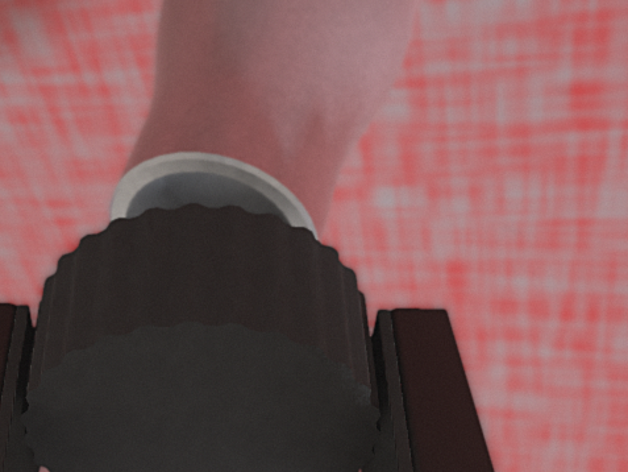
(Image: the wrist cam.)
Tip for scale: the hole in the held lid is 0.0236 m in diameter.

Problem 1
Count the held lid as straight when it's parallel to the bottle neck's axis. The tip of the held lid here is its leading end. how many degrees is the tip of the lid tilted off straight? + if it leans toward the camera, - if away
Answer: -3.5°

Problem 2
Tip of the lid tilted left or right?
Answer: Left

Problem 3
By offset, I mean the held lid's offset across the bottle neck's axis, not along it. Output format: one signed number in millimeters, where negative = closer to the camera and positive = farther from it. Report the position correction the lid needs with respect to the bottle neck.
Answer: 5.8

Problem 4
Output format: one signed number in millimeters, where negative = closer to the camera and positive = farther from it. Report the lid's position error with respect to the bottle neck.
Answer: -5.8
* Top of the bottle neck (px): [210, 240]
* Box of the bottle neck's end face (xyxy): [111, 159, 313, 311]
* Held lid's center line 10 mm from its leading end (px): [200, 416]
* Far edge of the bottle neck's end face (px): [189, 303]
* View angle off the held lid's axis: 49.3°
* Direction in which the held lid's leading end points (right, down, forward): [0.04, -0.77, 0.64]

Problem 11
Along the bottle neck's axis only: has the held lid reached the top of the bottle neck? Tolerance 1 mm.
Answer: No
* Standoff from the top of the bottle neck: 15.6 mm
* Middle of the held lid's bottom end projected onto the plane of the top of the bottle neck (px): [239, 207]
